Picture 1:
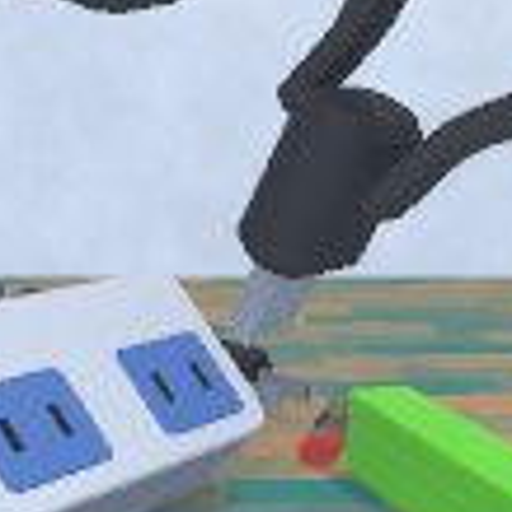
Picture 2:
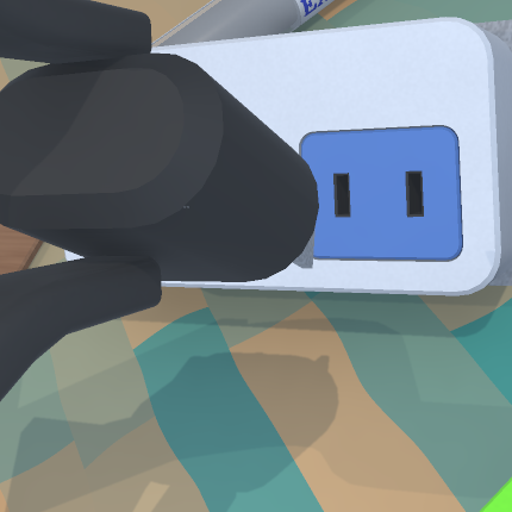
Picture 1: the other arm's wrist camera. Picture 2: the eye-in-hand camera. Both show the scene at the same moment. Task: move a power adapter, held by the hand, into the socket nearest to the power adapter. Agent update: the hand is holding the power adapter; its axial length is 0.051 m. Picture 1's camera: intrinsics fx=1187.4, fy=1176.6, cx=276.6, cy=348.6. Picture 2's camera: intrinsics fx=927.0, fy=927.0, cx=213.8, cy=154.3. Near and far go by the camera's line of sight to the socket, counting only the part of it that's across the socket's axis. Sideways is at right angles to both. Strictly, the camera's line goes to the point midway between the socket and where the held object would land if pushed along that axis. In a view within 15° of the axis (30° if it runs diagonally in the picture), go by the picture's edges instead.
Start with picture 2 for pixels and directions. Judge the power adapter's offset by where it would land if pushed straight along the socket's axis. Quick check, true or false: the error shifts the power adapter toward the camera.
False
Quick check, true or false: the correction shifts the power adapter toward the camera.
True
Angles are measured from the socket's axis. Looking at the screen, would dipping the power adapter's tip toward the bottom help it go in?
No
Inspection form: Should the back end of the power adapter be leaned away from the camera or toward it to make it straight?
The back end should be leaned 5° away from the camera.
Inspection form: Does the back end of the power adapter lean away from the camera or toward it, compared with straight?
The back end leans 5° toward the camera.
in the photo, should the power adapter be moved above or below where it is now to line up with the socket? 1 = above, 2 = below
1
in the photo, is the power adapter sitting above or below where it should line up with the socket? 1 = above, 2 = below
2
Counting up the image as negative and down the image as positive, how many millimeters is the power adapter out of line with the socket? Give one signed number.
+4.3 mm
